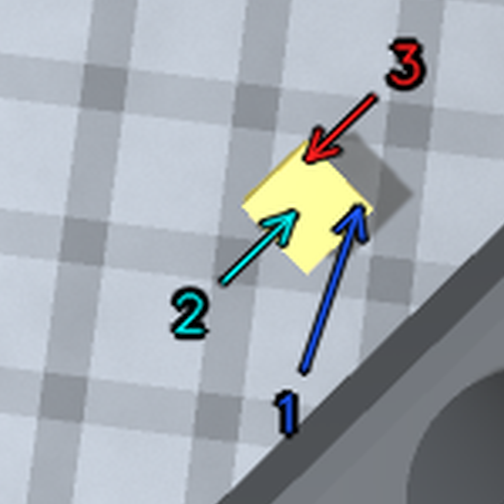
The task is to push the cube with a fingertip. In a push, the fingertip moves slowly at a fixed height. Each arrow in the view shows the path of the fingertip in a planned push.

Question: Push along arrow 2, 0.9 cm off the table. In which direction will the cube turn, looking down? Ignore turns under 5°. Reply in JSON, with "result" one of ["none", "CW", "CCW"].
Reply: {"result": "none"}
